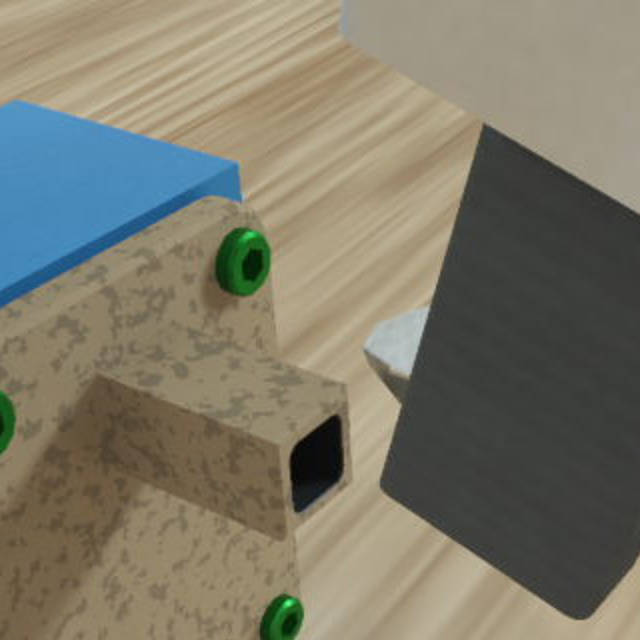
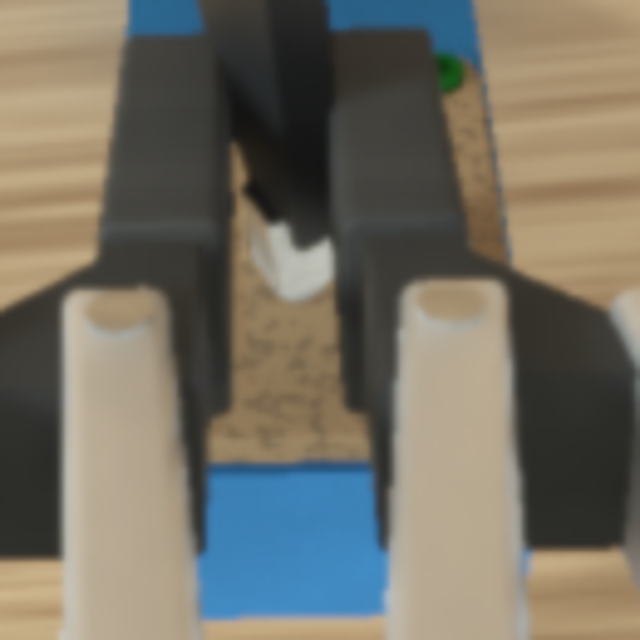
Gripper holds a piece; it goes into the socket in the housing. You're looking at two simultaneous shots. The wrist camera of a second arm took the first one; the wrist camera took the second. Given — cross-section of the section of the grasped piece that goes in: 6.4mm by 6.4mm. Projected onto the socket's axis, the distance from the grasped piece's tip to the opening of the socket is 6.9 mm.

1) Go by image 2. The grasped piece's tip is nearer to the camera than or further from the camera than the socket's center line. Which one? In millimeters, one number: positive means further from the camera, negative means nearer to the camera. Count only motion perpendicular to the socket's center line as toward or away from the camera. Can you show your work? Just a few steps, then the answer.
Image 2: leading end at [299, 288], socket at [293, 218]
Image 1: leading end at [374, 344], socket at [317, 464]
Let g be the gap along the axis, d the offset away from image 2's camera, and s the offset to the right in image 2
s ≈ 0.5 mm
In image 2 it looks -6.6 mm out along the axis: 0.64 g + 0.76 d = -6.6
In image 1 it looks -10.5 mm across the axis (down is positive): 0.75 d + 0.67 s = -10.5
Solving: g = 6.8 mm, d = -14.4 mm
=> -14.4

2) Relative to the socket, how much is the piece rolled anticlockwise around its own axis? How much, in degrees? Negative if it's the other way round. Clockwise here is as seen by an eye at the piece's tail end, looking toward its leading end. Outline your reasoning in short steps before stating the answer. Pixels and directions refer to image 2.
Across its leading end, its midline runs from [287, 294] to [312, 282]
Matched to the socket, that would run from [285, 289] to [314, 287]
So it's rolled about 26° anticlockwise
=> 26

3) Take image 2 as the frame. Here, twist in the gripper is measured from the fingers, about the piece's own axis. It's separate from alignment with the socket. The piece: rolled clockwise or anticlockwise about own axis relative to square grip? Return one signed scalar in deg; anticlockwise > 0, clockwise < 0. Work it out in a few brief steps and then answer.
Across its leading end, its midline runs from [287, 294] to [312, 282]
Square in the fingers, that would run from [285, 289] to [314, 287]
So it's rolled about 26° anticlockwise
=> 26

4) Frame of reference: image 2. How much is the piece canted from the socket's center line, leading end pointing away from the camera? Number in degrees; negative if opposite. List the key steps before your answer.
If it were straight, the piece would be seen about 38° from end-on
It's seen about 41° from end-on
Its tail end leans 41 - 38 = 3° further from the camera, so its leading end points nearer to the camera
=> -3
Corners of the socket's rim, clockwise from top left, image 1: [288, 450], [340, 410], [344, 477], [295, 518]
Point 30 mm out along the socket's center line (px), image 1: [621, 584]
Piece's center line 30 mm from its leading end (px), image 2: [264, 51]
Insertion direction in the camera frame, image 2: [0.05, 0.72, 0.69]
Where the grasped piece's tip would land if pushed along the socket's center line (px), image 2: [300, 333]
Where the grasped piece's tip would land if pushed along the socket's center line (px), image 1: [304, 320]

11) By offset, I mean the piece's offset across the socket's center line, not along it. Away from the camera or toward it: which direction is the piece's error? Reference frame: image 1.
Toward the camera.
